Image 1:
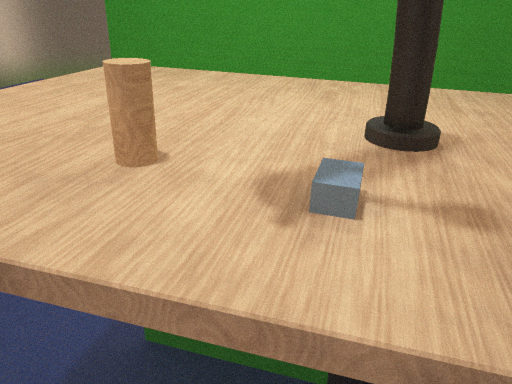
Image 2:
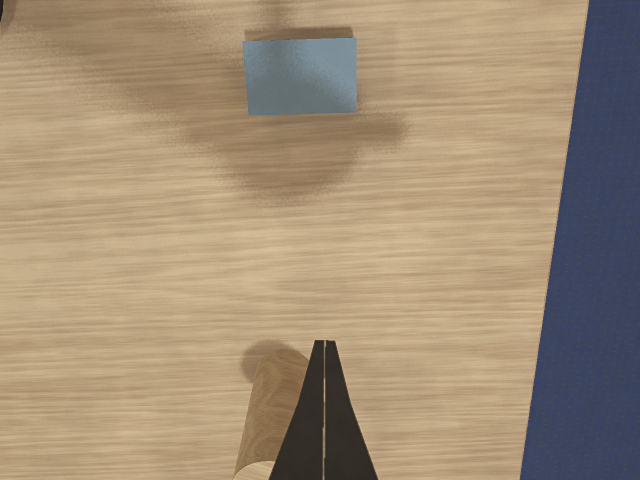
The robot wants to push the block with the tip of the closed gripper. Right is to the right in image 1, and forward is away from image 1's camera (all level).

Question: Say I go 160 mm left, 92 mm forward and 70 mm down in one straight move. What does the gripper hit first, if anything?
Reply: Nothing
